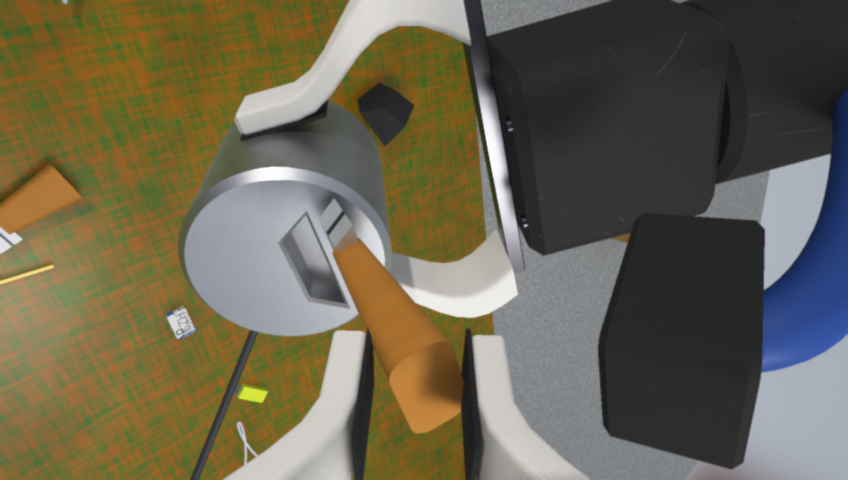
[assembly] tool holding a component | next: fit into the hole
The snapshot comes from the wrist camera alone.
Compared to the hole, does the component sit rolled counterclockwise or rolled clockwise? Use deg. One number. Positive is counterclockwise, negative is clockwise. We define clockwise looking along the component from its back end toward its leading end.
0.3
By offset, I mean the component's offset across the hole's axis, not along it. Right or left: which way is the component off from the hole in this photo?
It's off to the right.
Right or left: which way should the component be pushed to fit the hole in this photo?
It should be pushed to the left.
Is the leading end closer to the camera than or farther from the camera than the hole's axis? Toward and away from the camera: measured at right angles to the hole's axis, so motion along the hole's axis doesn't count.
Closer
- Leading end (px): (339, 239)
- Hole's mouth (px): (311, 268)
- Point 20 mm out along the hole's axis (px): (307, 315)
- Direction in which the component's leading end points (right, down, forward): [-0.44, -0.54, 0.72]
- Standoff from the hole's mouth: 2.6 mm
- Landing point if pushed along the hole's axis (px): (339, 234)
